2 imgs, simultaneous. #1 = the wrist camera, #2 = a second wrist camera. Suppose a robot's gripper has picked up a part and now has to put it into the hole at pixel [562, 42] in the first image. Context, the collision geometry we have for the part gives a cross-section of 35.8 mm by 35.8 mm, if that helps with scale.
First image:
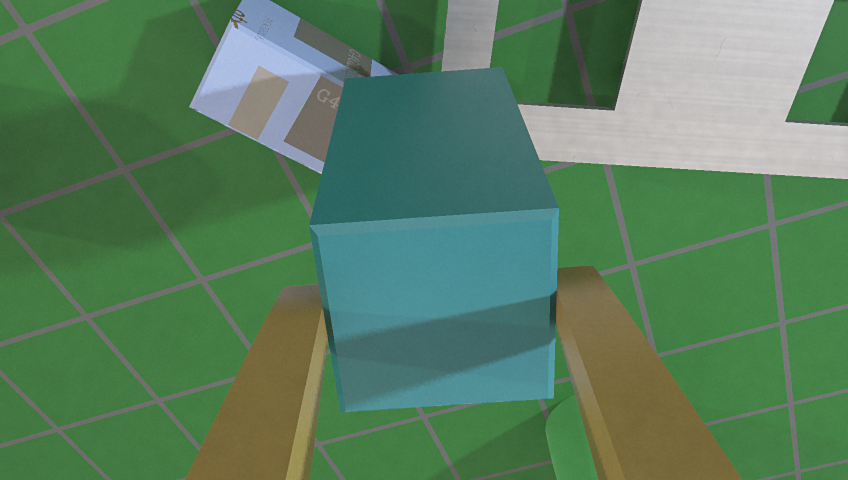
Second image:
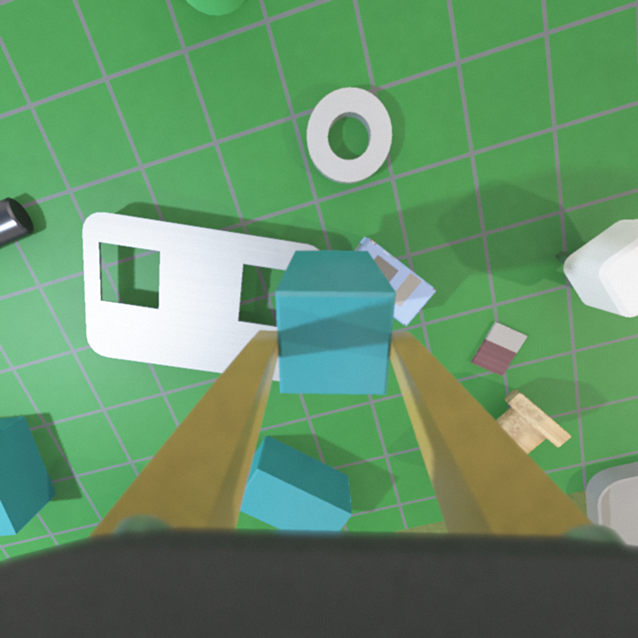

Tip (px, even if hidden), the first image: (428, 144)
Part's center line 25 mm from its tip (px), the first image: (431, 188)
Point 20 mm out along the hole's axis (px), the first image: (577, 73)
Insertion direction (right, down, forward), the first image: [-0.02, -0.58, 0.81]
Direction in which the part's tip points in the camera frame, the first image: [-0.02, -0.49, 0.87]
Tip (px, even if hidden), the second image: (330, 284)
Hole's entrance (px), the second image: (269, 297)
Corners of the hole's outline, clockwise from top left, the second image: (242, 263), (303, 272), (295, 329), (237, 321)
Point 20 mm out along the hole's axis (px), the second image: (264, 305)
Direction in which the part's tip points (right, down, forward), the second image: [0.02, -0.37, 0.93]
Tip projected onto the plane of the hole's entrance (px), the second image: (329, 277)
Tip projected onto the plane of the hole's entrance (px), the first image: (426, 97)

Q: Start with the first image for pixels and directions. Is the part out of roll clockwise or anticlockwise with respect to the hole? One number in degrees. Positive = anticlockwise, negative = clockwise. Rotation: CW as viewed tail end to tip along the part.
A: +8

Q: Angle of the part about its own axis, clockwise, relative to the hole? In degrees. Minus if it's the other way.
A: -8

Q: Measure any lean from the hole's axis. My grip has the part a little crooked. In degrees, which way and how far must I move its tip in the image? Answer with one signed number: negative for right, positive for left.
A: -2°

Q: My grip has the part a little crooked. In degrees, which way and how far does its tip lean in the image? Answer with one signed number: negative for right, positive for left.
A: 2°

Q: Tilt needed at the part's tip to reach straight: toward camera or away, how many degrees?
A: Toward, 6°

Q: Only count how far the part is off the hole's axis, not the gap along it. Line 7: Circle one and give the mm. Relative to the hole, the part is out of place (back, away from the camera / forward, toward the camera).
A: Back, away from the camera, 4.7 mm
